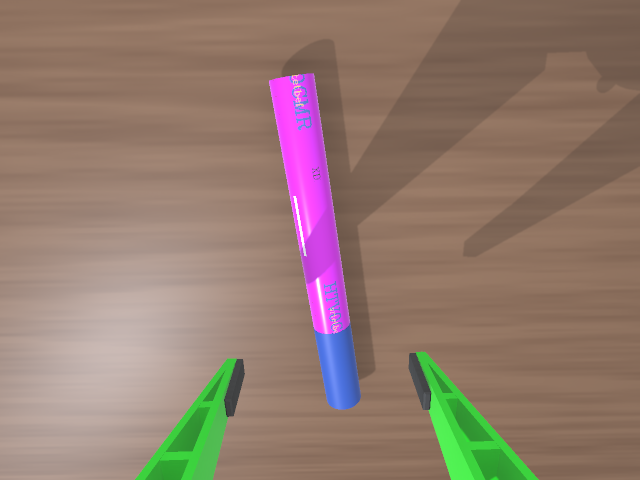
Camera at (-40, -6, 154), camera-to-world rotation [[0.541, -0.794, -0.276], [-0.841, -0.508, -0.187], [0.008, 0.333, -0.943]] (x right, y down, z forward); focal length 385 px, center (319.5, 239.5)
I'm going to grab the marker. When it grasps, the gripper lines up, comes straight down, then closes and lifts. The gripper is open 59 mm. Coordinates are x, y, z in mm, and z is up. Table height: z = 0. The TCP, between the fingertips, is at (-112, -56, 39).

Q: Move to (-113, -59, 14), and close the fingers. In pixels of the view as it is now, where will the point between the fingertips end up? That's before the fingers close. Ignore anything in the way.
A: (328, 330)

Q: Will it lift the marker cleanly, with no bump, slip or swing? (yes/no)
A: no
